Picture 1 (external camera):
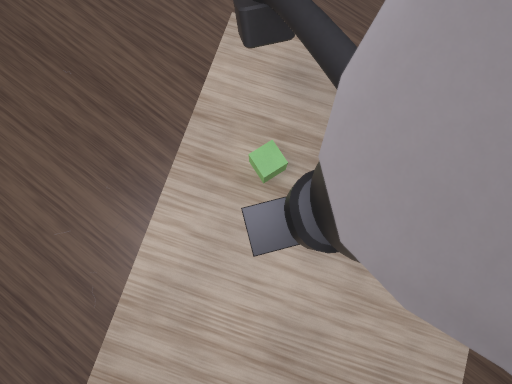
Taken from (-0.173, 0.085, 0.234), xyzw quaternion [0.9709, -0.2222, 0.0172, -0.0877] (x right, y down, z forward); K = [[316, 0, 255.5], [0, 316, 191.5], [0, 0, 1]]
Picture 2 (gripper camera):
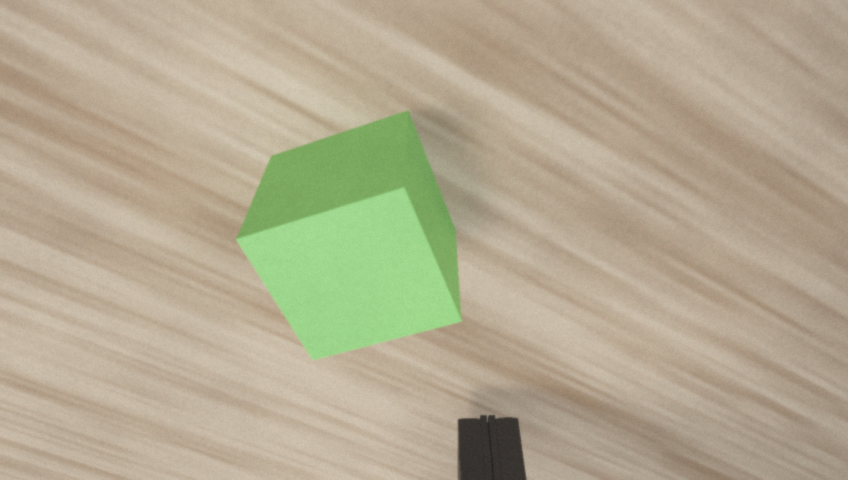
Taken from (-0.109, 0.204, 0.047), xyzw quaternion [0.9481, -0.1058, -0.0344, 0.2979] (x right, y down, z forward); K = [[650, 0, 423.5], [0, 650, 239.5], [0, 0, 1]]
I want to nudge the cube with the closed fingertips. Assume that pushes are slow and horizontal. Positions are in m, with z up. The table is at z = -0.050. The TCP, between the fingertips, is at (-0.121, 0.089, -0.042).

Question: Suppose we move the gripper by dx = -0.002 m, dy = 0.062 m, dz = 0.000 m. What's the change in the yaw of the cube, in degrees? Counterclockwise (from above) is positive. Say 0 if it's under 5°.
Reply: 47

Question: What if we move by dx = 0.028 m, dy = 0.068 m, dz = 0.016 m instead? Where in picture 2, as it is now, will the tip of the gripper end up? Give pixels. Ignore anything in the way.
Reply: (617, 184)
